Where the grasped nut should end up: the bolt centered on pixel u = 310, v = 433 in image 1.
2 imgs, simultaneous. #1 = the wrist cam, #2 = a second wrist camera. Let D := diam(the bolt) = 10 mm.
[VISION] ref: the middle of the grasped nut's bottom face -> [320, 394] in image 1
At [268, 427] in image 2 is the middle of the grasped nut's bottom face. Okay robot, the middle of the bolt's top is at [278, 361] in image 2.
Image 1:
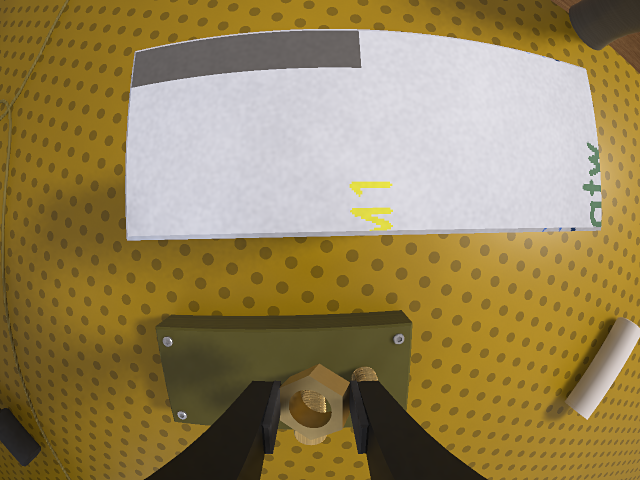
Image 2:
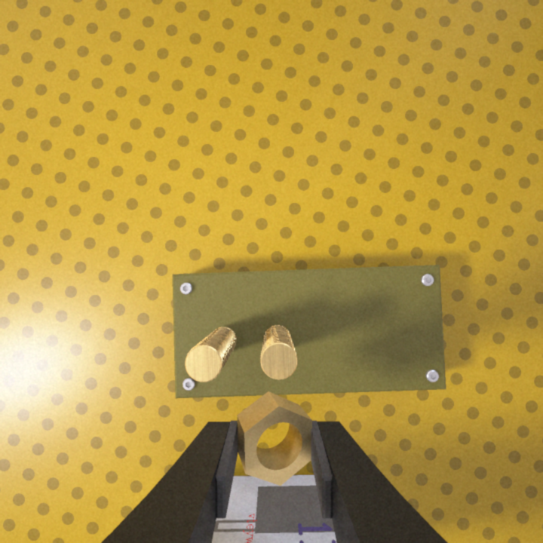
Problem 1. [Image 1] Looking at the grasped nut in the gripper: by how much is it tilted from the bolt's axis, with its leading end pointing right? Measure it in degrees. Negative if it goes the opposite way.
+18

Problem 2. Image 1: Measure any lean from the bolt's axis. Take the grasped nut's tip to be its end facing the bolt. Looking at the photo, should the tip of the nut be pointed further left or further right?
It should be pointed further left.

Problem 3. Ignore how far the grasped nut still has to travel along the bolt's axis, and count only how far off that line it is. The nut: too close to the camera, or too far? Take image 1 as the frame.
Too close

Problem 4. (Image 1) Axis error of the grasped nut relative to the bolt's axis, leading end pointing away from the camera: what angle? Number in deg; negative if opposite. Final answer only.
+5

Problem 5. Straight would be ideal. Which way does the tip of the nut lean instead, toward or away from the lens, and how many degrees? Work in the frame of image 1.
Away from the lens, 5°
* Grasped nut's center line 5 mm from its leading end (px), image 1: [314, 403]
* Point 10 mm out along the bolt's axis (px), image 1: [310, 455]
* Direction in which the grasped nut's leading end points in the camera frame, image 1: [0.31, 0.00, 0.95]
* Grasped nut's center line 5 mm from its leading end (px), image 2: [275, 437]
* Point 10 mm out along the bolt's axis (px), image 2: [279, 372]
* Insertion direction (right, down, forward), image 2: [0.01, 0.03, 1.00]
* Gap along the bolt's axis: 3 mm
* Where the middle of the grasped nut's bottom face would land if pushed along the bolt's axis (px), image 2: [269, 422]
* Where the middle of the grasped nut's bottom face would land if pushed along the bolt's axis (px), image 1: [320, 389]

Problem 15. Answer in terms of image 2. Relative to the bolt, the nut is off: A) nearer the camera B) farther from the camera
B
